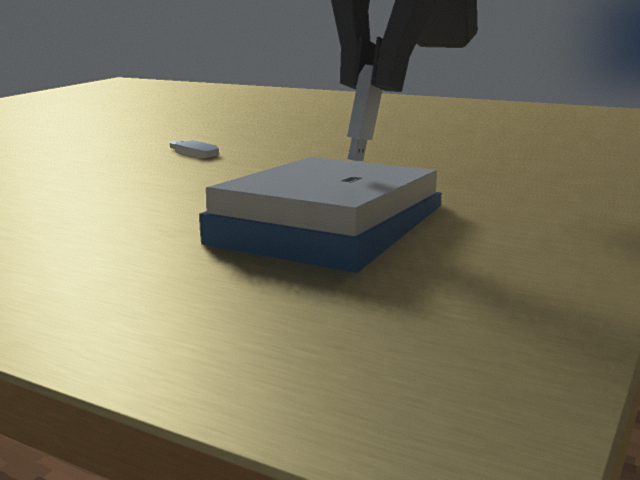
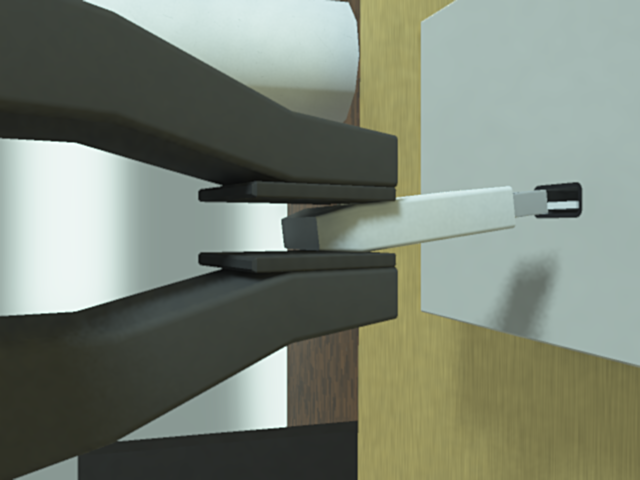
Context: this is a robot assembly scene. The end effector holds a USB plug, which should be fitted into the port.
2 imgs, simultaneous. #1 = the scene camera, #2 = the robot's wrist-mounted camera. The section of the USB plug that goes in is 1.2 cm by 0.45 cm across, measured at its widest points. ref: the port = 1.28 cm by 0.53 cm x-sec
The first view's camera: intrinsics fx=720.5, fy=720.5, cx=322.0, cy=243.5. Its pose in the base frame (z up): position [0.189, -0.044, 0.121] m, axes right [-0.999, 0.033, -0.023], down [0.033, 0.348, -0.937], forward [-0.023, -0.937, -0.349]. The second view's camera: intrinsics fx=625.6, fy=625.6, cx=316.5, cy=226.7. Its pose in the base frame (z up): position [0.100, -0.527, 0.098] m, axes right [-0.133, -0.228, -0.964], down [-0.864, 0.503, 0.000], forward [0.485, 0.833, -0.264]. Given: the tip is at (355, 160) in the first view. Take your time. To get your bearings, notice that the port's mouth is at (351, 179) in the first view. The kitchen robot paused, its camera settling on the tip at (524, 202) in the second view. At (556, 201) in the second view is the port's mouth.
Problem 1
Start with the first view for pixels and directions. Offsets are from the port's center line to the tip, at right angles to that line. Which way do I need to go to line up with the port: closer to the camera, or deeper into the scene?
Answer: Closer to the camera.

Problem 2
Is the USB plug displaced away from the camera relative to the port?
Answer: Yes

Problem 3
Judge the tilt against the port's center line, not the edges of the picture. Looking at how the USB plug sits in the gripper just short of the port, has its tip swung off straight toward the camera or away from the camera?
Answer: Its tip has swung 5° toward the camera.

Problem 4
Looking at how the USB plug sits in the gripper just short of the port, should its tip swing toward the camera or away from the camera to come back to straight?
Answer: Its tip should swing 5° away from the camera.

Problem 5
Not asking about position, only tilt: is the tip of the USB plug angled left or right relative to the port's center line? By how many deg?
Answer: Left, 10°

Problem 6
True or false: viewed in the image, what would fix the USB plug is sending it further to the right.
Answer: False

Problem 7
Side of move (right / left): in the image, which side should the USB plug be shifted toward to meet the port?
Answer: Left
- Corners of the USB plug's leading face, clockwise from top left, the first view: (347, 159), (356, 159), (363, 160), (354, 160)
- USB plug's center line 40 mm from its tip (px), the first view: (369, 87)
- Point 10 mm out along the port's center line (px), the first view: (352, 161)
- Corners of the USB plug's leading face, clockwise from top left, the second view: (501, 193), (546, 189), (548, 212), (503, 214)
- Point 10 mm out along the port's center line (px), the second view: (517, 200)
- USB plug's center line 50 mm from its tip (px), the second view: (305, 232)
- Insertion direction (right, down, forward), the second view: [0.94, 0.00, 0.34]
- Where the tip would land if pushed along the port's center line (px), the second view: (566, 203)
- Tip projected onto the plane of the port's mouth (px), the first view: (354, 178)

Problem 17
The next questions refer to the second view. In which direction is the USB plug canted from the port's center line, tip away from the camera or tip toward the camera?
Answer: Away

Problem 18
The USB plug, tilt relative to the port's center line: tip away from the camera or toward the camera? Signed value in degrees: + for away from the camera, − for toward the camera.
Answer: 9
